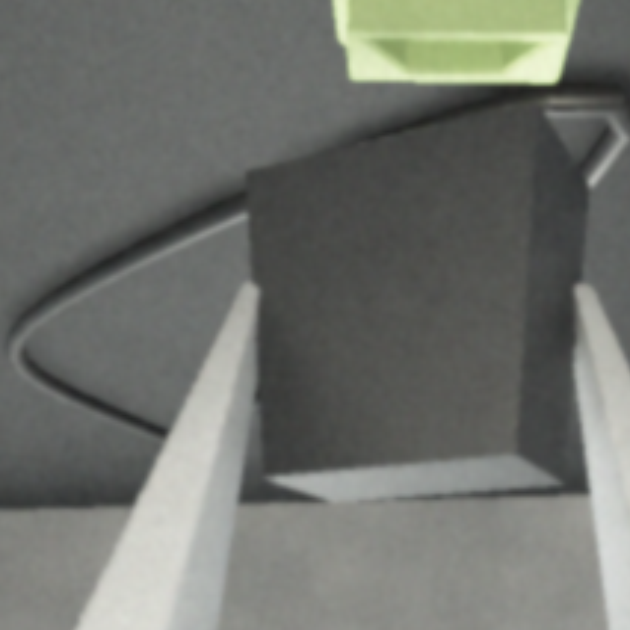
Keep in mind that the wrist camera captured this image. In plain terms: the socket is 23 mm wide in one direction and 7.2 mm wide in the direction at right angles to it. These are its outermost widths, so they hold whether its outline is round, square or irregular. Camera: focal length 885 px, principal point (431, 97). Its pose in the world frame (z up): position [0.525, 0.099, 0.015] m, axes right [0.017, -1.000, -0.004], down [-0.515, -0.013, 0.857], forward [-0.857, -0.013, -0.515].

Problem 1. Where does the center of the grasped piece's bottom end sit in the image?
(420, 139)
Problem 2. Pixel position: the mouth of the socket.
(455, 58)
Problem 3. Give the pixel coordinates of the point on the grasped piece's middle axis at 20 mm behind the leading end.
(417, 290)
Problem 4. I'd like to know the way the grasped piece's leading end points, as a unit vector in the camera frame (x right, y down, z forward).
[0.01, -0.83, 0.56]
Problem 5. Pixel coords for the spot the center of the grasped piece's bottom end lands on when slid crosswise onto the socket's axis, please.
(456, 135)
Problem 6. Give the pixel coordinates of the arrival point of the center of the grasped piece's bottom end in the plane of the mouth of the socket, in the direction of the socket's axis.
(421, 61)
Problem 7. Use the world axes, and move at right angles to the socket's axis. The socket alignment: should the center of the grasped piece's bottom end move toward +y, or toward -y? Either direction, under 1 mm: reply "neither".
-y
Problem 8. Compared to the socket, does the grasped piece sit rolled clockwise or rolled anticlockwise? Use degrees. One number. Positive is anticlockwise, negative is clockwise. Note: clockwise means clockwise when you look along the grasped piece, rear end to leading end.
25
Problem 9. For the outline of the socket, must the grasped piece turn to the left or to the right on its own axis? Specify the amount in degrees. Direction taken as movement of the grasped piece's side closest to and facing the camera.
Right, 25 degrees
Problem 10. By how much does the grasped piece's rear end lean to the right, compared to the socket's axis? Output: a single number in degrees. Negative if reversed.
0
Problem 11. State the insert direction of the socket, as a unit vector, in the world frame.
[0.00, 0.00, -1.00]
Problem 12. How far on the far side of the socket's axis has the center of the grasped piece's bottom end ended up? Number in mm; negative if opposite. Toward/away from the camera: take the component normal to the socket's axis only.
0.9
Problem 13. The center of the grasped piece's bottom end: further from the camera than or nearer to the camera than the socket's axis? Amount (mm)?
Further, 0.9 mm
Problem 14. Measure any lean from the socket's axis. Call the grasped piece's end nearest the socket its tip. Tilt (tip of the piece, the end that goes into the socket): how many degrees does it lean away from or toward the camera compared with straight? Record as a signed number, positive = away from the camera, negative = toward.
3°
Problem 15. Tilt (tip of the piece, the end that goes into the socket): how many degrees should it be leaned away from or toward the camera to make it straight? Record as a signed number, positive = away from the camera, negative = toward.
-3°
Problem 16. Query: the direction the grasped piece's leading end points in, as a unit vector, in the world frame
[-0.05, 0.00, -1.00]
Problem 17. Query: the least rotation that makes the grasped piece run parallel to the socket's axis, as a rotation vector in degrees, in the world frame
[0, -3, 0]
